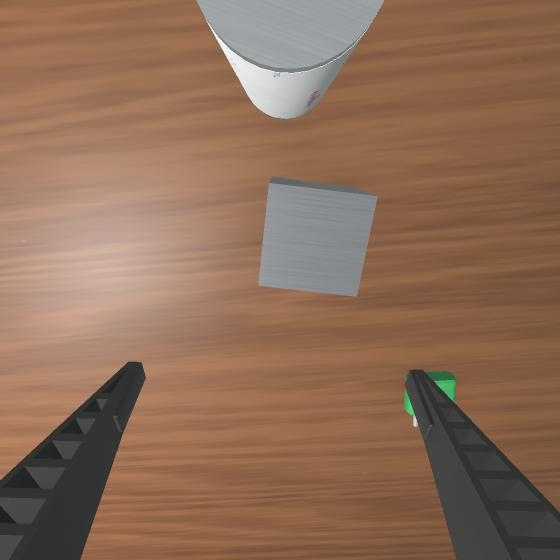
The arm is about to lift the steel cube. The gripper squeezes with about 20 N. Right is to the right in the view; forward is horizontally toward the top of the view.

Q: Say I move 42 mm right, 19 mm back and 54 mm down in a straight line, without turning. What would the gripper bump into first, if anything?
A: Nothing
